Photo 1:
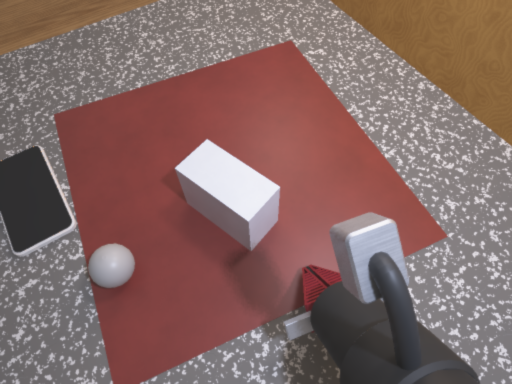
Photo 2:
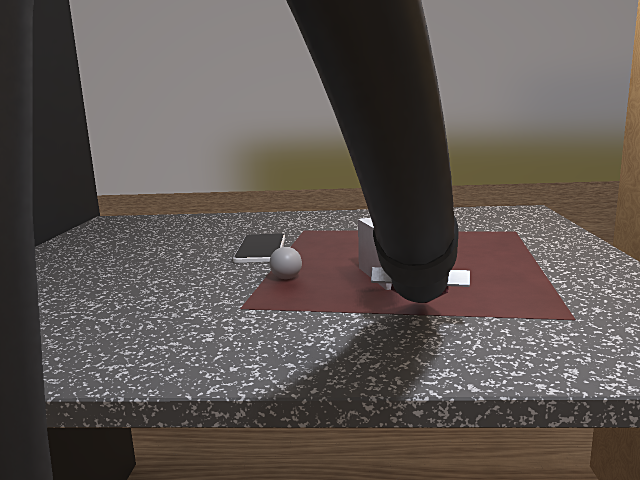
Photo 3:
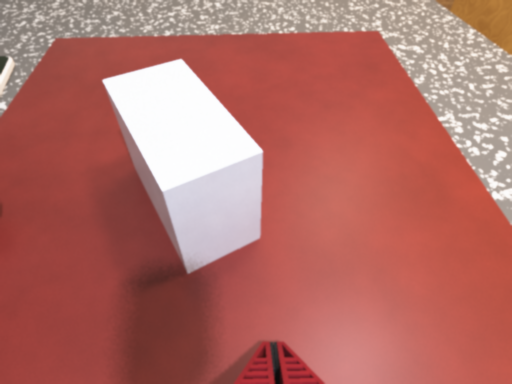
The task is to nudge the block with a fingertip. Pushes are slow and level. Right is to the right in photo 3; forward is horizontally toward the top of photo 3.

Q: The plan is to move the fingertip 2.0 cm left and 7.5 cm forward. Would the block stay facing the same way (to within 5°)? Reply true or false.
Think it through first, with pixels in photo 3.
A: The push goes from [273, 349] to [237, 222].
In photo 3, it goes mostly up.
The center of mass is at [184, 162]. Projected to the push's height, it's at [191, 194].
The push's line passes right of the center of mass.
Pushing up, right of the center of mass, turns it counterclockwise.
Answer: false
